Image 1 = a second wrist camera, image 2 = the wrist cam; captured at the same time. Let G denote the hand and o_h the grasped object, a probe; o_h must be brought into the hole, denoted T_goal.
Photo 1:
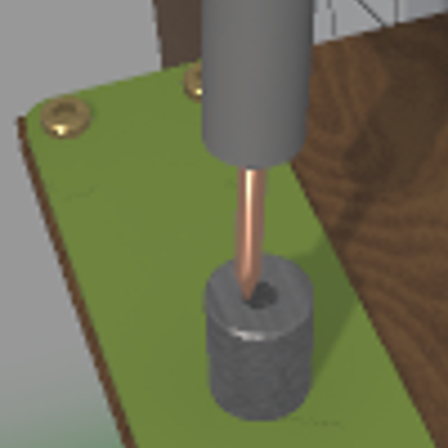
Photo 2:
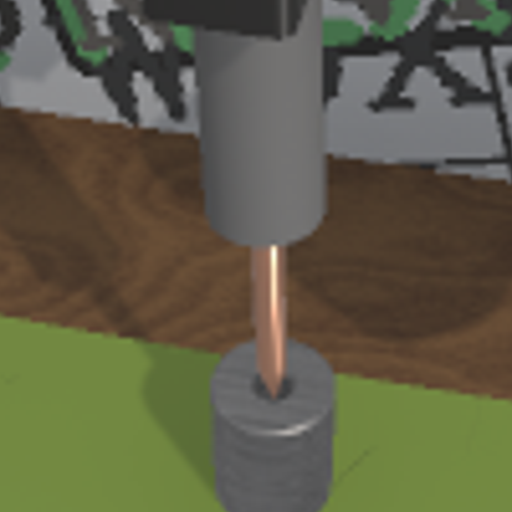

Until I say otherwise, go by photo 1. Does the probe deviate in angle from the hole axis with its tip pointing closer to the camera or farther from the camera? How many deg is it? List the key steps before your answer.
If it were straight, the probe would be seen about 38° from end-on
It's seen about 42° from end-on
Its back end leans 42 - 38 = 4° farther from the camera, so its tip points closer to the camera
Answer: closer, 4 degrees

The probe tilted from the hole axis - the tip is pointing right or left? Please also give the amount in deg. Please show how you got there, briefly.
Tip at (246, 298)
30 mm back along its center line: (255, 88)
If it were straight, that would be at (243, 101)
The difference has a component of 12.6 px right
At about 10.55 px/mm, that's 12.6 / 10.55 = 1.2 mm
Its back end leans asin(1.2 / 30) = 2° that way, so its tip points left
Answer: left, 2 degrees
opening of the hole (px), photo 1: (259, 293)
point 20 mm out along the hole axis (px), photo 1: (257, 168)
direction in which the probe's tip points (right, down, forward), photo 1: [-0.04, 0.78, 0.62]
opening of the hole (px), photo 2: (273, 383)
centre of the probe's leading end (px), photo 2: (273, 395)
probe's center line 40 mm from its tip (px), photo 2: (258, 59)
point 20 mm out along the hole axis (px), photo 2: (273, 241)
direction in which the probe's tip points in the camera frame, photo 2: [0.04, 0.78, 0.62]
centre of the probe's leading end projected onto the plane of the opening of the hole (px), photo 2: (273, 396)
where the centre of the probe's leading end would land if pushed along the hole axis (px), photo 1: (246, 299)

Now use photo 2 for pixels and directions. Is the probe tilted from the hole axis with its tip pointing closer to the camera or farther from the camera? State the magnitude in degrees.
closer, 4 degrees
